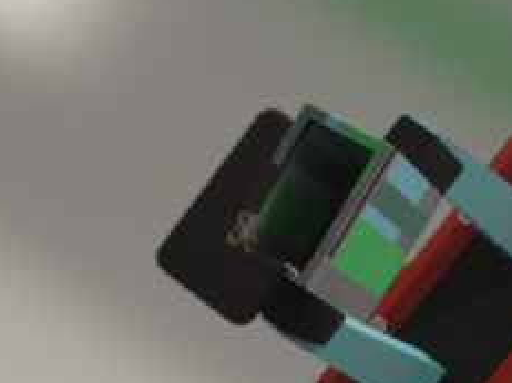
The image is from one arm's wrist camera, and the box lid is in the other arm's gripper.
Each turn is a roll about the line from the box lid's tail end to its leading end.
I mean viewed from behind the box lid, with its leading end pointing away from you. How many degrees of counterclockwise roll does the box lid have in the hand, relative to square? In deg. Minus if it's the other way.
-8
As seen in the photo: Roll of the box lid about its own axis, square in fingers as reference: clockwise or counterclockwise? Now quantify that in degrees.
counterclockwise, 8°
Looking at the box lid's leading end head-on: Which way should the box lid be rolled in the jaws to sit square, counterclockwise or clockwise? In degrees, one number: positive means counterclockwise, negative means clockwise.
-8
